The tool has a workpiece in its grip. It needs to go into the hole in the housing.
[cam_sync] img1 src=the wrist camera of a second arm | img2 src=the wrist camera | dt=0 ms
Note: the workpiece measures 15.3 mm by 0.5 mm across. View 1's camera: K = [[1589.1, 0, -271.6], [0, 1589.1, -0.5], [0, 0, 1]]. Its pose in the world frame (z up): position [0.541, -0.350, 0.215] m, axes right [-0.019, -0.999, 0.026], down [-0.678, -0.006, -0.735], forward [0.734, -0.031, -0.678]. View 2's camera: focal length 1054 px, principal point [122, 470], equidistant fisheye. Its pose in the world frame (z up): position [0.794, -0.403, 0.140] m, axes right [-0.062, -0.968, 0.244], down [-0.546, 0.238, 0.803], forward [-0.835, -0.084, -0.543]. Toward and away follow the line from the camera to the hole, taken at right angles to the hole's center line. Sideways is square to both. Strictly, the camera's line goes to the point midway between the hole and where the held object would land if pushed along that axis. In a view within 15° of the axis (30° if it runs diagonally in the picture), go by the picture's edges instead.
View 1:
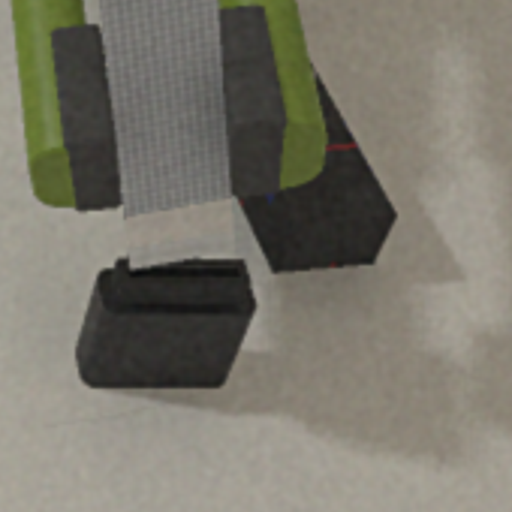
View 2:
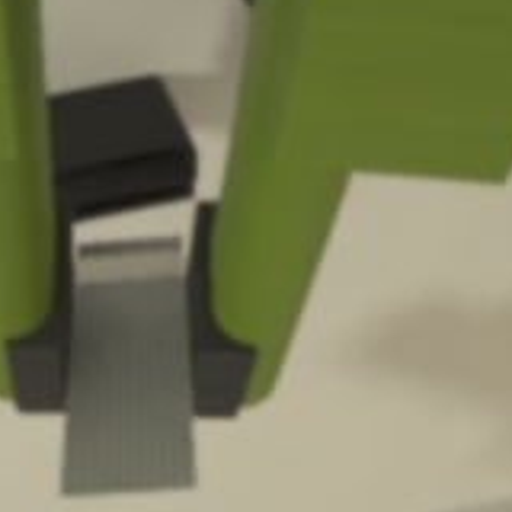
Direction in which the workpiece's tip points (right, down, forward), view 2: [0.01, -0.72, 0.70]
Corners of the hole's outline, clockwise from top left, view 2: [78, 207], [184, 185], [184, 192], [79, 215]
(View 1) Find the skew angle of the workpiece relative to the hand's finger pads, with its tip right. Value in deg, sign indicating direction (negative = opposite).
0
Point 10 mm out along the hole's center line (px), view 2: [149, 244]
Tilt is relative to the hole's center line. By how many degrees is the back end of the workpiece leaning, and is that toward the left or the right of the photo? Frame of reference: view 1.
17°, toward the left.
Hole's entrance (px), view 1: [183, 271]
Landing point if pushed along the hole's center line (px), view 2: [119, 214]
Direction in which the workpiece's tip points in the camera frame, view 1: [0.22, 0.83, 0.51]
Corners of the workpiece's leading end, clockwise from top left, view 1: [130, 266], [233, 248], [234, 250], [131, 269]
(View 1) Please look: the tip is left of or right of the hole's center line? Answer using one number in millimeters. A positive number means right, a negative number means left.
-1
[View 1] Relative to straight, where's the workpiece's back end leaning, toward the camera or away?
It's leaning away from the camera.
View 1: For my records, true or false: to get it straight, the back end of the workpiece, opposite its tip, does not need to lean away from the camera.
True
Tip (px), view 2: [129, 240]
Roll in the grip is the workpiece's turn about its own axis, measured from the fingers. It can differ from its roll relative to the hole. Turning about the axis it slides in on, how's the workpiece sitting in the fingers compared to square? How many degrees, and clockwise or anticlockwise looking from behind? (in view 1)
8 degrees anticlockwise
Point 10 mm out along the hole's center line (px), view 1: [198, 228]
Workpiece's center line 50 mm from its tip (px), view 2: [128, 490]
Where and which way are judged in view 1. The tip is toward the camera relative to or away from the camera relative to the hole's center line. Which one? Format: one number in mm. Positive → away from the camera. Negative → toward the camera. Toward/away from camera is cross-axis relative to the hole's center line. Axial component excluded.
-3
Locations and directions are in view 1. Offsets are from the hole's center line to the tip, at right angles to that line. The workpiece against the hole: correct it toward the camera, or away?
away
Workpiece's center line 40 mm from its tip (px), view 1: [161, 36]
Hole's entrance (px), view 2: [132, 200]
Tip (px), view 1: [182, 258]
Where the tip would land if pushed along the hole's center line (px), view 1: [173, 283]
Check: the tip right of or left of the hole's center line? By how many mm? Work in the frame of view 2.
Left, 3 mm
